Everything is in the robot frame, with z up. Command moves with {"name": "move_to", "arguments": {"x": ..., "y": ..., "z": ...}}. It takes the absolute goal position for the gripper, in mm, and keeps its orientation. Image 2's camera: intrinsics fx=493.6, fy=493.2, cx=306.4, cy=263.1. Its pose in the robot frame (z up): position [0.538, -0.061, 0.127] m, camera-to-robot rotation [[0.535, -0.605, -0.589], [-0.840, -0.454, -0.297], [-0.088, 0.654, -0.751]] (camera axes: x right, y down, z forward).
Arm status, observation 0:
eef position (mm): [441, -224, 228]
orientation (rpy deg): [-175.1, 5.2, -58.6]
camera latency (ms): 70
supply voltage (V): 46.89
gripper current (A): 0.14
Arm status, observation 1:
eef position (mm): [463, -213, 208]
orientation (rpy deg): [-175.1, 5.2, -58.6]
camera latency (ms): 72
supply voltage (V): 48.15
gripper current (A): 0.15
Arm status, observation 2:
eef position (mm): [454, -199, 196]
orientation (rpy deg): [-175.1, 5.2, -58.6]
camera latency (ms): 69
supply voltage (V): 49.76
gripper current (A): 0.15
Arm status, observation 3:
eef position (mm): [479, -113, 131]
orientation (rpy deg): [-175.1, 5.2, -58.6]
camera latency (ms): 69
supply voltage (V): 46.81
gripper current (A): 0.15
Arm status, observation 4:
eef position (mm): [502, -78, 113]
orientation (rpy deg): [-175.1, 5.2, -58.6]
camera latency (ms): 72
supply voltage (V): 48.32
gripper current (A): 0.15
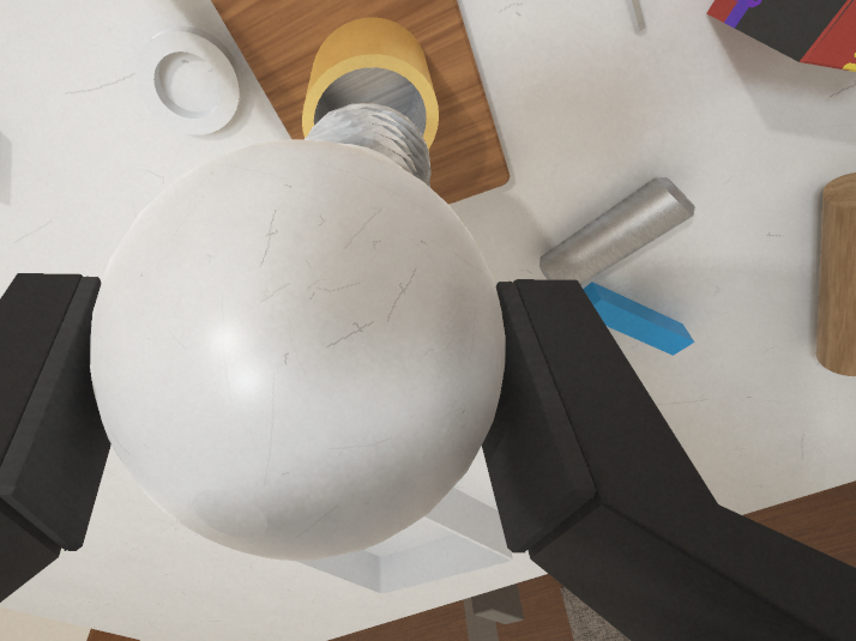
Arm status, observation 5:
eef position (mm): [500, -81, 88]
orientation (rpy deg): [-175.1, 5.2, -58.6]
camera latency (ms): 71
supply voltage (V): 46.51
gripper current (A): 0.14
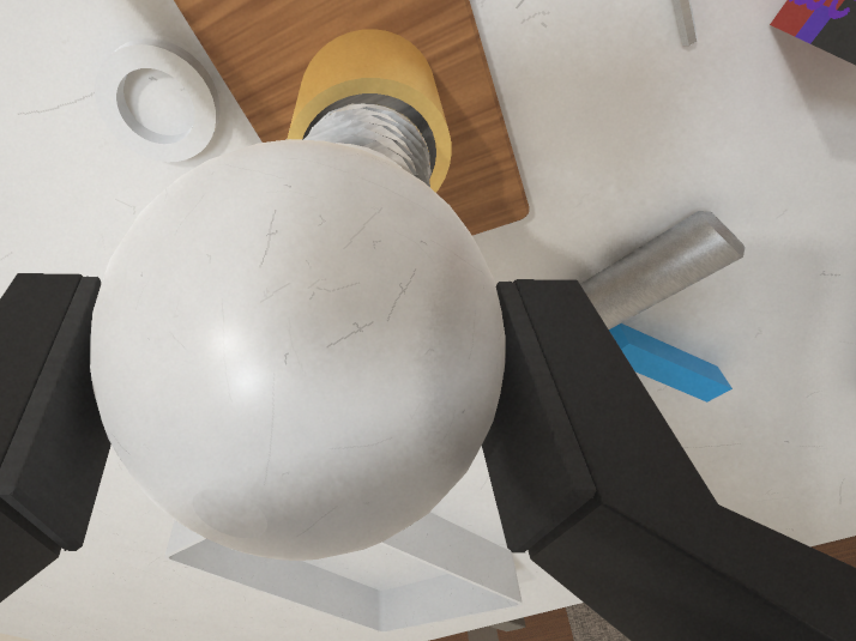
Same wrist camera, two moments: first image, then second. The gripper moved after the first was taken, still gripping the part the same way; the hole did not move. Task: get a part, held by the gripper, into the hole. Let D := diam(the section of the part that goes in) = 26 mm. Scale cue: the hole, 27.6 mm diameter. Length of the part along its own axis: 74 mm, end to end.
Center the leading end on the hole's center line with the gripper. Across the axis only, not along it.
{"name": "move_to", "arguments": {"x": 500, "y": -81, "z": 88}}

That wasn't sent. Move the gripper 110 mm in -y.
{"name": "move_to", "arguments": {"x": 500, "y": -191, "z": 88}}
